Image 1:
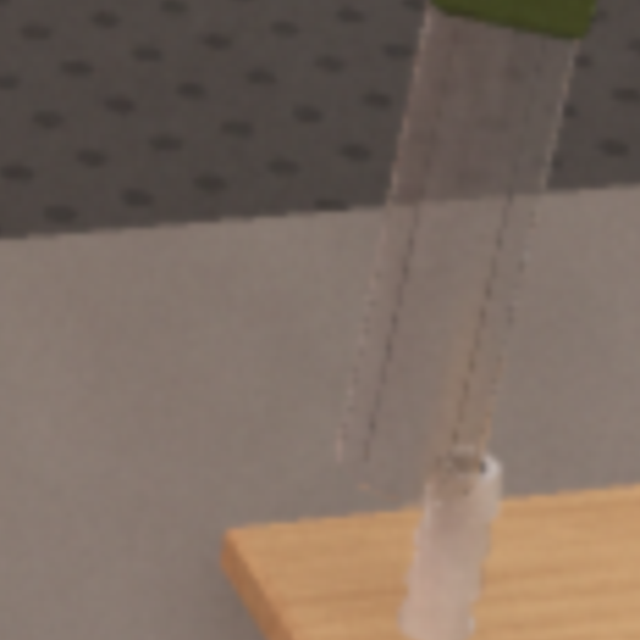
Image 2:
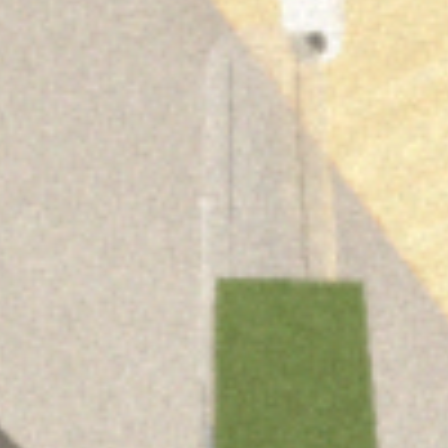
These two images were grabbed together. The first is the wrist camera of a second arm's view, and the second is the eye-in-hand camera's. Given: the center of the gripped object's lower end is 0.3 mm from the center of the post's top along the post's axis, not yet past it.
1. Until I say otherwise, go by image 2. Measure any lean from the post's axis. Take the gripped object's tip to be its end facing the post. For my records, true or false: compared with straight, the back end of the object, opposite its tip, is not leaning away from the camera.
True
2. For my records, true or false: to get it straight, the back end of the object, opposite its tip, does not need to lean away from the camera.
False
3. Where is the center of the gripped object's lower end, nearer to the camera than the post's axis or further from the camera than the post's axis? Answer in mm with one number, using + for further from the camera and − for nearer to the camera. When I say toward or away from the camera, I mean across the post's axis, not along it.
2.5
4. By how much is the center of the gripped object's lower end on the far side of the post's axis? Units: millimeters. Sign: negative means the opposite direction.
2.5
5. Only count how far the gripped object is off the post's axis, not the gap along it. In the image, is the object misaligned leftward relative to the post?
Yes
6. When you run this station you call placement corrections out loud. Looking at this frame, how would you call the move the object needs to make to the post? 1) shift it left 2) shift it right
2
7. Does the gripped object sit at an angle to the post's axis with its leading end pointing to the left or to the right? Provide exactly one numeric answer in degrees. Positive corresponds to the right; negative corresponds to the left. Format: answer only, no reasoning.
-1.1
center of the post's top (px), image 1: (468, 464)
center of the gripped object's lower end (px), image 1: (405, 467)
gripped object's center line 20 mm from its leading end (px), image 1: (462, 207)
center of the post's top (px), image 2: (313, 44)
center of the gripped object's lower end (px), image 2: (263, 70)
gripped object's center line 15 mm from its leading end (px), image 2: (266, 181)
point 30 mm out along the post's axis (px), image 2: (319, 294)
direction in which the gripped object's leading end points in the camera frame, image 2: [0.05, -0.54, 0.84]
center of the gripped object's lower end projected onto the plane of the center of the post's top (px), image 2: (264, 68)
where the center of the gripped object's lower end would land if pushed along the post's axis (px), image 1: (404, 472)
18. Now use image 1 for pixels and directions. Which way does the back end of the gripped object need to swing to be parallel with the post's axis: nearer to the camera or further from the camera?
nearer
